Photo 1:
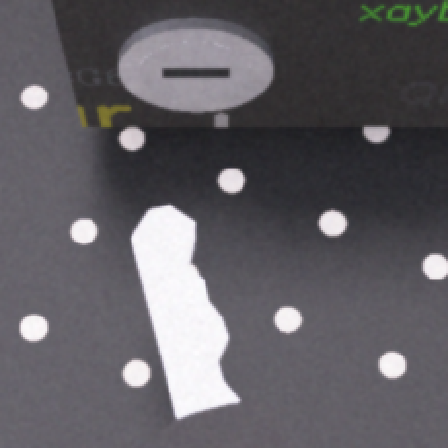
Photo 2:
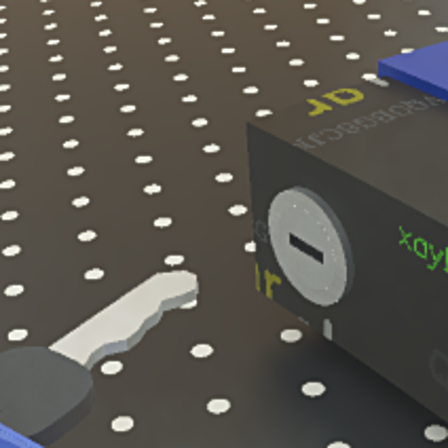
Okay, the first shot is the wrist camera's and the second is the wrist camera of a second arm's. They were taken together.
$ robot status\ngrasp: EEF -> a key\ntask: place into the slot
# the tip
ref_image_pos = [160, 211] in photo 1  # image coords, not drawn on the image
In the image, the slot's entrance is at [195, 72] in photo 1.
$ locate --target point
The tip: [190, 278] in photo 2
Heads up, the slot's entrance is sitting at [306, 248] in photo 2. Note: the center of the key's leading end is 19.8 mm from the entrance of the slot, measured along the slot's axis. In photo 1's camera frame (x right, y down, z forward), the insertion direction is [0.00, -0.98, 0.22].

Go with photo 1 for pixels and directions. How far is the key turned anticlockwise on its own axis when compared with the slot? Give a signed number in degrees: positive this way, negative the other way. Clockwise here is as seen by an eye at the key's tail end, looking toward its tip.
0
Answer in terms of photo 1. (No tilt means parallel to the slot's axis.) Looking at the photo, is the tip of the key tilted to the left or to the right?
To the left.
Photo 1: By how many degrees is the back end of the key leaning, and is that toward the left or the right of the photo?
14°, toward the right.
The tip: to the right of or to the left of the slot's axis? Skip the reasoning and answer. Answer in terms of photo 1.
Left
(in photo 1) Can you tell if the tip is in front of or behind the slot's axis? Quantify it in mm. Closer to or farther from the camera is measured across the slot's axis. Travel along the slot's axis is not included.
In front, 0.2 mm
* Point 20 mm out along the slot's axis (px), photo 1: [194, 214]
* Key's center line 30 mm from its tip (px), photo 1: [218, 433]
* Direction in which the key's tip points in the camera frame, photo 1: [-0.25, -0.94, 0.21]
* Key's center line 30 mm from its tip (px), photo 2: [53, 374]
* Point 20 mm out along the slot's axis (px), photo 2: [205, 292]
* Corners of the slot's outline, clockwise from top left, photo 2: [289, 231], [323, 252], [323, 265], [289, 243]
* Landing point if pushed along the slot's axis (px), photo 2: [289, 236]
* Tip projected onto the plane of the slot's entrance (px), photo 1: [162, 71]
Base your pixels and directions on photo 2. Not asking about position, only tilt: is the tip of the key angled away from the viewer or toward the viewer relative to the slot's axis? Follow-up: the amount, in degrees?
Away, 12°
